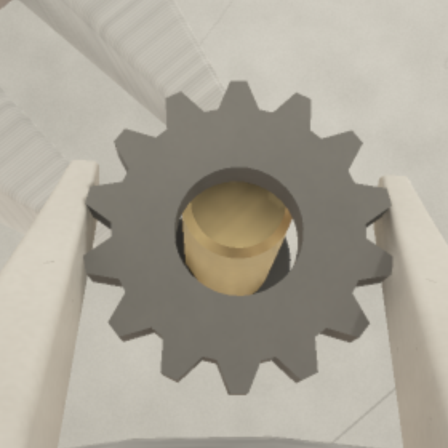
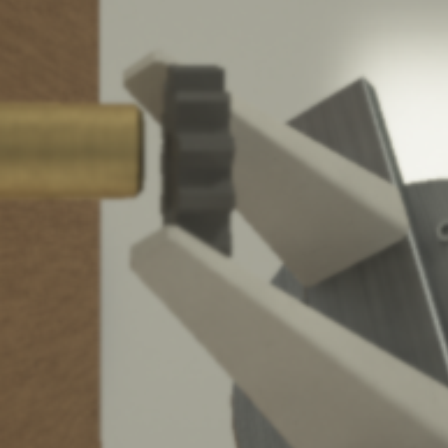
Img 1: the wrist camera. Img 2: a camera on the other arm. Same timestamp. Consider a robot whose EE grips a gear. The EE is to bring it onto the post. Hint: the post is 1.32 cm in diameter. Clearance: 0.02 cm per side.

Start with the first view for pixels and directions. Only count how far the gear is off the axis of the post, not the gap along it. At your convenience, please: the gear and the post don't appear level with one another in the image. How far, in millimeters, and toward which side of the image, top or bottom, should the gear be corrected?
Toward the top, 5.4 mm
